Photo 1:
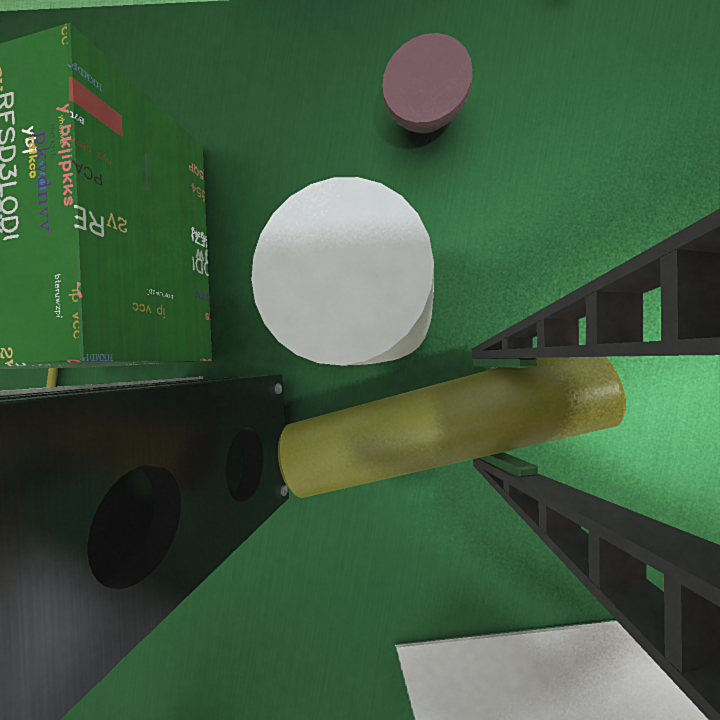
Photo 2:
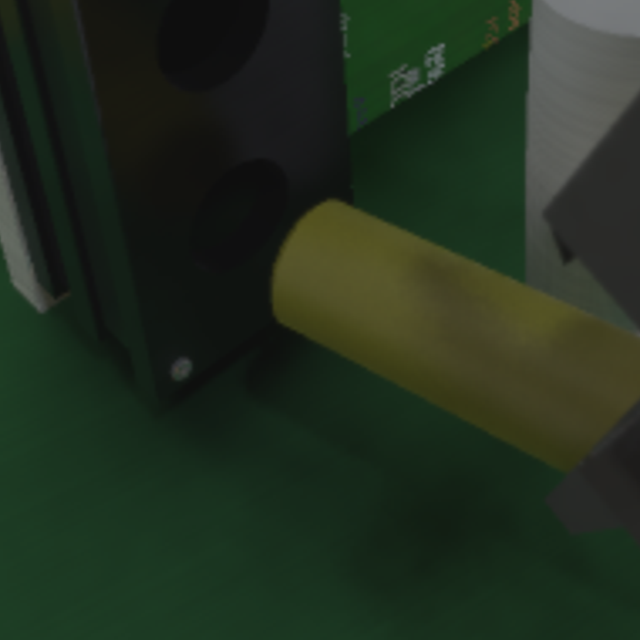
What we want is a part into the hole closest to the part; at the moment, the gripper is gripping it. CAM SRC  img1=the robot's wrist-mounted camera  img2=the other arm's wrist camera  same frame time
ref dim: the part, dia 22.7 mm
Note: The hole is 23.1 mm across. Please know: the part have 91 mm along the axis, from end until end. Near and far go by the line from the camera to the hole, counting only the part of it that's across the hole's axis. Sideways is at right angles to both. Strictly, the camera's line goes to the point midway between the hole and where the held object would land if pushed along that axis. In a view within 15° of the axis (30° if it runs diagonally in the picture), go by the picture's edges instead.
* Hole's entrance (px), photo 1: [246, 463]
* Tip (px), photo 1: [293, 460]
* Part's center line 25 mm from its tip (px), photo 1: [369, 441]
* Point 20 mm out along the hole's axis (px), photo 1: [304, 463]
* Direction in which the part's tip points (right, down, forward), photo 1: [-0.94, 0.28, 0.18]
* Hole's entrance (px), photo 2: [240, 215]
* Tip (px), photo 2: [305, 259]
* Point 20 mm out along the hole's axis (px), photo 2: [315, 273]
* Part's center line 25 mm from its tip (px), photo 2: [432, 321]
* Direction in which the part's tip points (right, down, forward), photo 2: [-0.80, -0.30, 0.52]
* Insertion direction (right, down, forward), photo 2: [-0.65, -0.38, 0.66]
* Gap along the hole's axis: 16.3 mm
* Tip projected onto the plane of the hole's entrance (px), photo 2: [244, 212]
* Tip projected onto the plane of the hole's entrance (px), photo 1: [246, 460]

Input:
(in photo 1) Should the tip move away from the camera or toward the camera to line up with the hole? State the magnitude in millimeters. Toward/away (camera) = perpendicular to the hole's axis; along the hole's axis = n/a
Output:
Away, 0.3 mm

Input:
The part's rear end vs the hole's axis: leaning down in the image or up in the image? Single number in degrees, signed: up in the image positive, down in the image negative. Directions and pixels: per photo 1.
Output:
12

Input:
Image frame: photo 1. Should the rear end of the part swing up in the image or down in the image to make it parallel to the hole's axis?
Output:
Down

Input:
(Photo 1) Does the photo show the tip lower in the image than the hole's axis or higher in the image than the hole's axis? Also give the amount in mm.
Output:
Higher, 0.9 mm
